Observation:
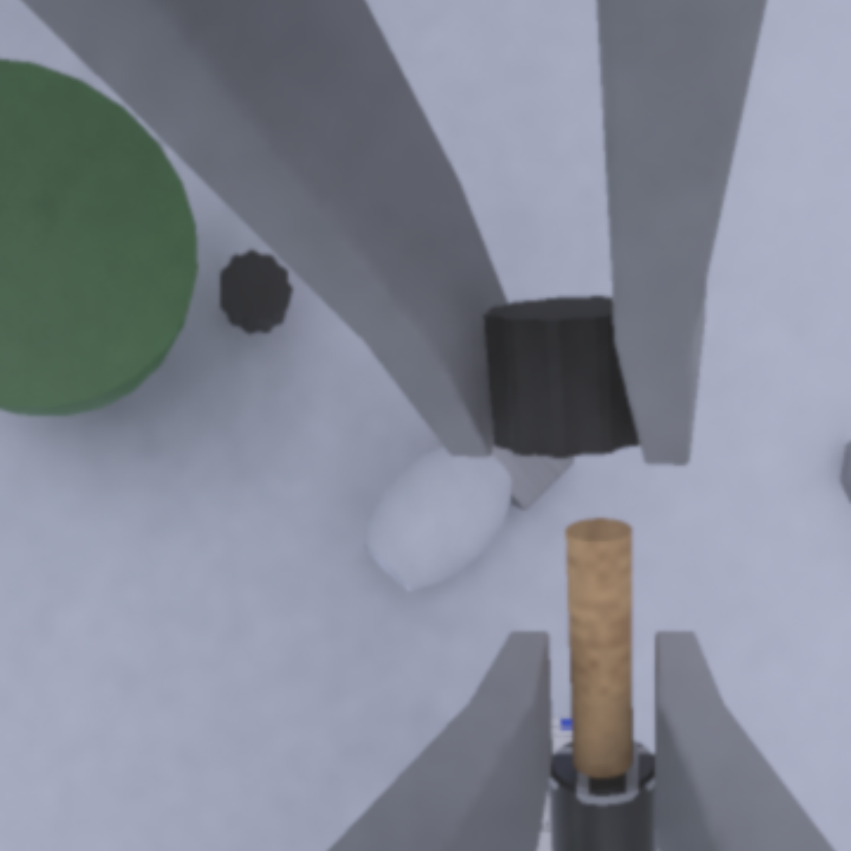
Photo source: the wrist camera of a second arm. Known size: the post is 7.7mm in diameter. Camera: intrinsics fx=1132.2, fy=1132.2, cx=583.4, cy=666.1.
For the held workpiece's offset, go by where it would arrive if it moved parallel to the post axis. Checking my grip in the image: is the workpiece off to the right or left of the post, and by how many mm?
Left, 2.7 mm

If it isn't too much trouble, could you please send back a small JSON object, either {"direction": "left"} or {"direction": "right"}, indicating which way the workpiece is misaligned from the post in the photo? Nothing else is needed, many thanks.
{"direction": "left"}

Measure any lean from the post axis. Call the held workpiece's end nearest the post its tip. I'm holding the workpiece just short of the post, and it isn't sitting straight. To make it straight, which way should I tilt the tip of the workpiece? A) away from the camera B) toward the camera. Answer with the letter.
A

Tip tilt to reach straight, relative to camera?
2° away from the camera.
